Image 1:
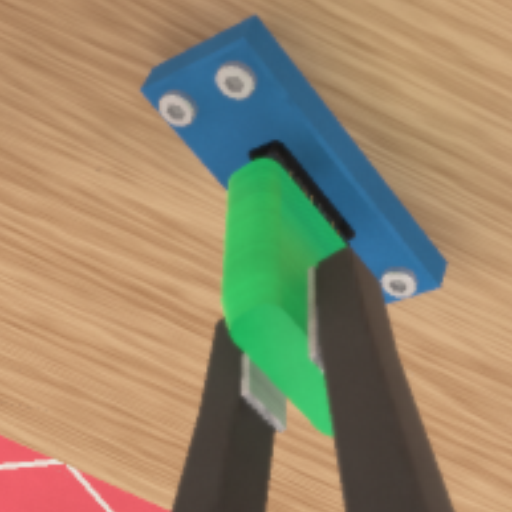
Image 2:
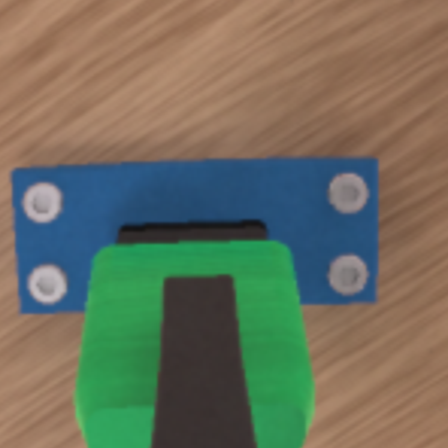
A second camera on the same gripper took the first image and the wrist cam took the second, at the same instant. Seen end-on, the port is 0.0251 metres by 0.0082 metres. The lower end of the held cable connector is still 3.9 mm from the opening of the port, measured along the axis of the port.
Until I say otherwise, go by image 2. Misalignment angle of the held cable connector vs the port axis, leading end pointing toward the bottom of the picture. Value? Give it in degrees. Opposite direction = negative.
-20
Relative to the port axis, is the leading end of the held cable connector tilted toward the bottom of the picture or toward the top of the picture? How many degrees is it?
Up, 20 degrees
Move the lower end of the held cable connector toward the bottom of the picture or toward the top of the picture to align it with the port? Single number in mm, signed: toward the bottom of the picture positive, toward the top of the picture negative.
0.0
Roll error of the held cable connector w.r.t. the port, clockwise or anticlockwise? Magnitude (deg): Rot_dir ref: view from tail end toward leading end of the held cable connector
0 degrees
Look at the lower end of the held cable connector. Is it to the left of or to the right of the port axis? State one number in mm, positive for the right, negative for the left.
-0.1
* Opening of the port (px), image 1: (302,195)
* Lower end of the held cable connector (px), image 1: (297,209)
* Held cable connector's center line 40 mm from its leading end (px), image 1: (301,343)
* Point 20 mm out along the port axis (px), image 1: (271,271)
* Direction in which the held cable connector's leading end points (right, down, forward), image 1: [-0.01, -0.60, 0.80]
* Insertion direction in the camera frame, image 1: [0.27, -0.72, 0.63]
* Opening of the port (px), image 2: (192,245)
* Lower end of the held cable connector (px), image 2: (192,249)
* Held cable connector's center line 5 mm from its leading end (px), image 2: (192,264)
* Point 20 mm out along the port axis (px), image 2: (193,266)
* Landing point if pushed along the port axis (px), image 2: (191,245)
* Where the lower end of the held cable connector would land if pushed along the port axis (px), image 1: (303,195)
